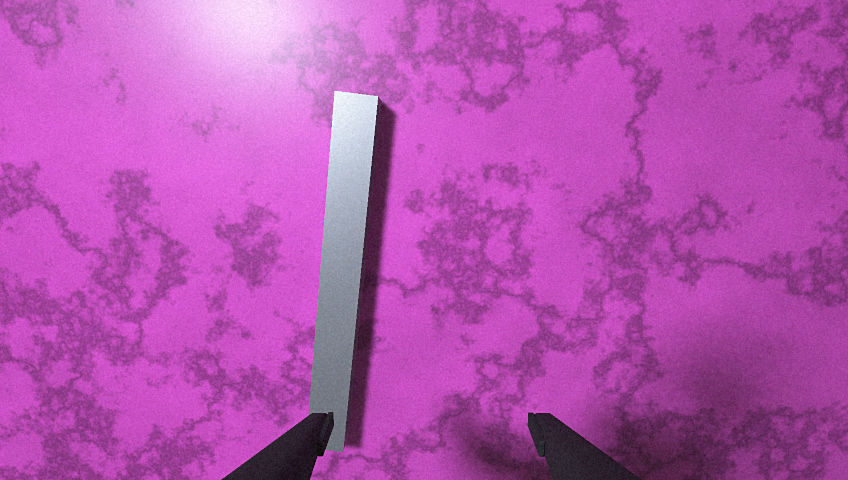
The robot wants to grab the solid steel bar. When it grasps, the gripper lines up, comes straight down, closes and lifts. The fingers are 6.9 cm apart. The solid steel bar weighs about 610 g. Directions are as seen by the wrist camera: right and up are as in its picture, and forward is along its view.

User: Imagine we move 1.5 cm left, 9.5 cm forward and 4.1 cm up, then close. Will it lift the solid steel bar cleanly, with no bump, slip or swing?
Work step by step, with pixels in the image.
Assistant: Open fingertips: (341, 279) and (462, 279)
Their height above the table: 0.4 cm
Way in: a finger hits the solid steel bar at (336, 290).
Answer: No
